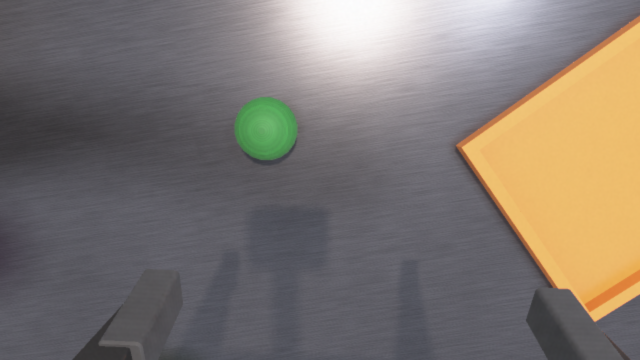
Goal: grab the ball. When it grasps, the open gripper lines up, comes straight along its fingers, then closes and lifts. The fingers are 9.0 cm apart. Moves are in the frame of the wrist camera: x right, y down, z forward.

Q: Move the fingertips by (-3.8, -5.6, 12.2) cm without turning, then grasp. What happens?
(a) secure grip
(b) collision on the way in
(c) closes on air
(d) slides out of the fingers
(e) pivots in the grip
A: a

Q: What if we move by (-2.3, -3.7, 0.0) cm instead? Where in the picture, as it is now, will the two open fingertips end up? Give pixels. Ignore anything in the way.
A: (92, 144) and (440, 159)

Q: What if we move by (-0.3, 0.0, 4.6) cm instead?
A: (215, 256) and (461, 268)

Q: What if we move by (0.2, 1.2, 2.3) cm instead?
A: (212, 307) and (501, 321)
